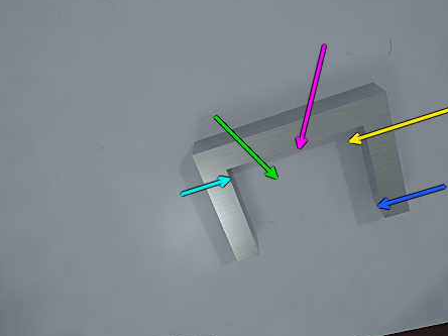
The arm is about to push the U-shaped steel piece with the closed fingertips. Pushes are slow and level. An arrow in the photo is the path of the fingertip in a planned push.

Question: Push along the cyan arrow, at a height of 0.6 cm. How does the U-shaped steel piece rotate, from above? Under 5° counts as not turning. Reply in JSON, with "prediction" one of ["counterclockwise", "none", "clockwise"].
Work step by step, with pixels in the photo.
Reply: The push goes from (182, 193) to (228, 179).
In the photo, it goes mostly right.
The center of mass is at (297, 161). Projected to the push's height, it's at (295, 157).
The push's line passes through the center of mass.
Pushing right, through the center of mass, slides it with almost no turn.
Answer: {"prediction": "none"}
